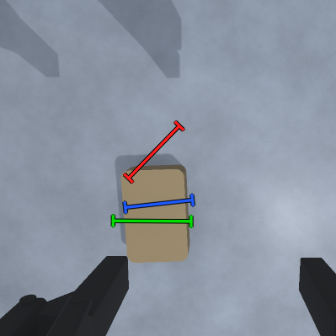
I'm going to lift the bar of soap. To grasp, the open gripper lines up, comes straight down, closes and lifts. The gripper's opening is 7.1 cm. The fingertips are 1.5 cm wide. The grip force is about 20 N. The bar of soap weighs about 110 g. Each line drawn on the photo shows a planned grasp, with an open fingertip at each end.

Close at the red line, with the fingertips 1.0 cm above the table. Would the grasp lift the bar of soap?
No
